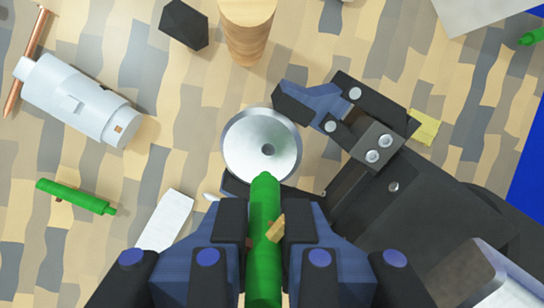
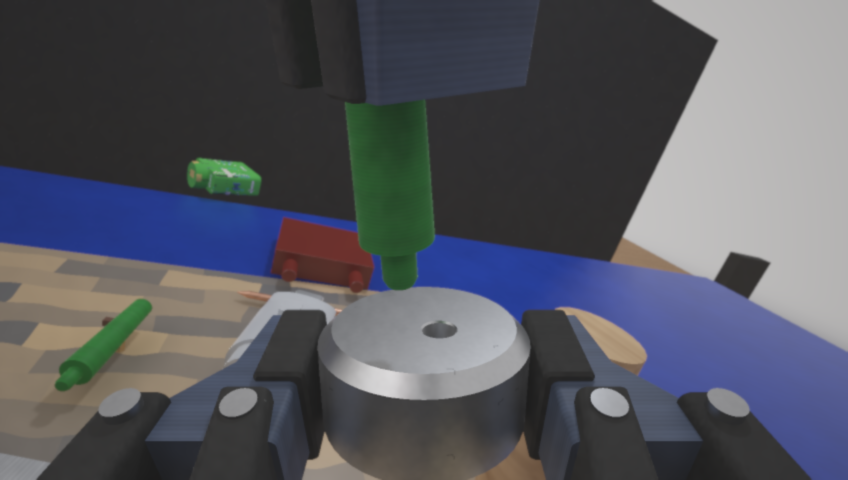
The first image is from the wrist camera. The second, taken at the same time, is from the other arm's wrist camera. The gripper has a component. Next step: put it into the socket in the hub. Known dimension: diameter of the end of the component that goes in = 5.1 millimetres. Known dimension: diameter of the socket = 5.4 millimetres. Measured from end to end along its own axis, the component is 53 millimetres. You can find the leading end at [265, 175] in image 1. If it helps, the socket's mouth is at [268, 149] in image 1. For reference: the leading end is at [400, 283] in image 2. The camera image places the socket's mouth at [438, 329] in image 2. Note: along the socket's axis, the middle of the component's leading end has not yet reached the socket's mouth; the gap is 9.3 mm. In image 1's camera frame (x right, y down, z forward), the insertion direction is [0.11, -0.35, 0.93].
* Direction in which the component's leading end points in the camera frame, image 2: [0.05, 0.90, 0.44]
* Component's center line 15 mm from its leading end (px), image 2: [392, 184]
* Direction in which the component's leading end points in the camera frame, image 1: [-0.01, -0.47, 0.88]
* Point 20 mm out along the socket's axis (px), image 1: [261, 170]
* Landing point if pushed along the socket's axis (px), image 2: [401, 340]
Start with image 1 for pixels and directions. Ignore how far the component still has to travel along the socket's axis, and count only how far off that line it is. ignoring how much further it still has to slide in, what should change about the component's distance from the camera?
make it closer
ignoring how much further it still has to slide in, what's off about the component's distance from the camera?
it's too far
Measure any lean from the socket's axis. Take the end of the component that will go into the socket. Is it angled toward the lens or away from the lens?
Toward the lens
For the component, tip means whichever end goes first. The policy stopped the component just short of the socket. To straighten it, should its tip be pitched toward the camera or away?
Its tip should be pitched away from the camera.
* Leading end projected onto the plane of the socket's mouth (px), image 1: [268, 165]
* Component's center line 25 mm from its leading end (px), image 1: [264, 220]
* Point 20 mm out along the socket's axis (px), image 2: [440, 205]
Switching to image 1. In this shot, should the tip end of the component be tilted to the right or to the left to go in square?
It should be tilted to the right.
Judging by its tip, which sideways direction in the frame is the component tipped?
Left
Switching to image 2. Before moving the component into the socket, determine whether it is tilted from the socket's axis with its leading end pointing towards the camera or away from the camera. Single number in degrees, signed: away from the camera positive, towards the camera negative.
10
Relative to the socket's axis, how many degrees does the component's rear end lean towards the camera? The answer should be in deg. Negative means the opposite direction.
10
